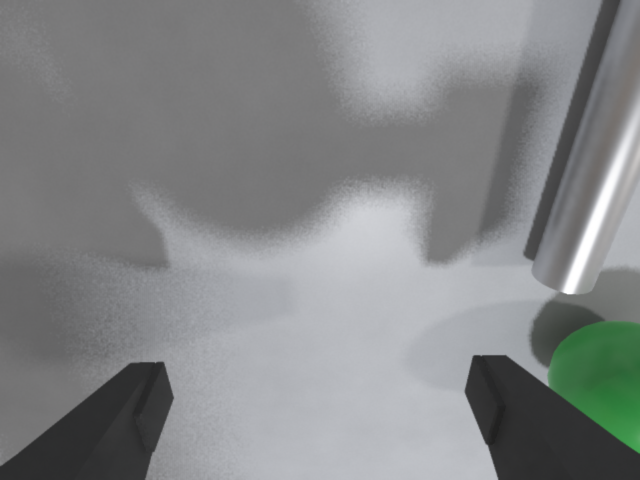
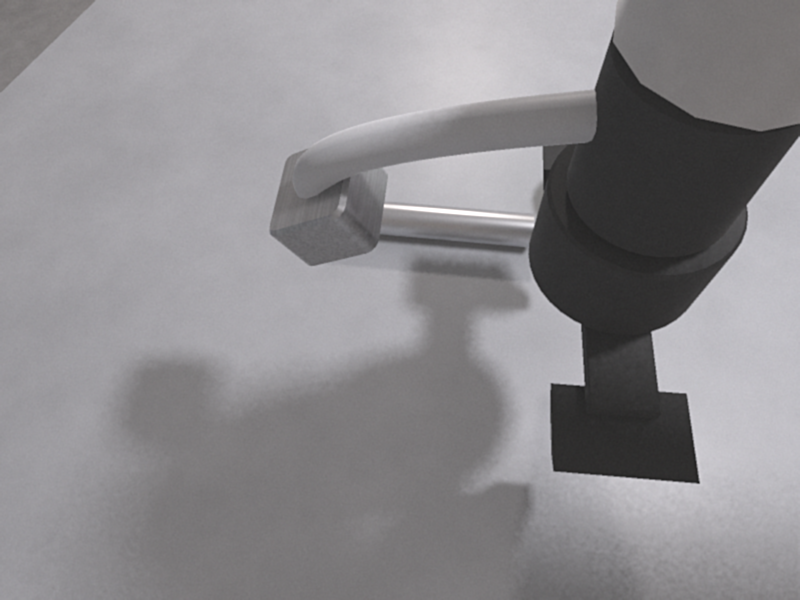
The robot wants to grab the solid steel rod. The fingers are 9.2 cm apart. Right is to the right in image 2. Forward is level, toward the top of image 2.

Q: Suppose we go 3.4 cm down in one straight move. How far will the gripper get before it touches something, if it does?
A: All the way
